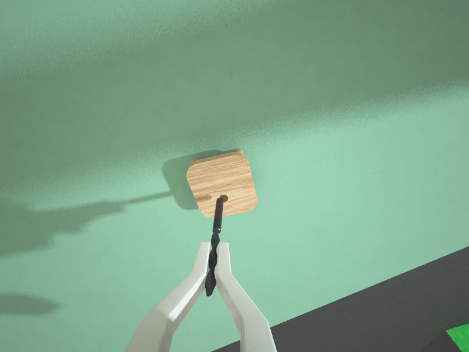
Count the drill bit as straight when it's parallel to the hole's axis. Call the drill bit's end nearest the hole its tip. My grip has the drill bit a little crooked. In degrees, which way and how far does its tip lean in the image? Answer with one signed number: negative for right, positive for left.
-2°

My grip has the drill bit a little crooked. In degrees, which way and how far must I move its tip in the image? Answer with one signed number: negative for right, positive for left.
2°

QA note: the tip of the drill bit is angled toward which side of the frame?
Right

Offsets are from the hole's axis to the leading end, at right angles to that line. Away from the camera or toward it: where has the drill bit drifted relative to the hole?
Toward it

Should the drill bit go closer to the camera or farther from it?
Farther

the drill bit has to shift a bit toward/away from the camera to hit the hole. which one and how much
away, 3.1 mm

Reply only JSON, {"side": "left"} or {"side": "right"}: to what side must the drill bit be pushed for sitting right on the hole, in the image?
{"side": "right"}
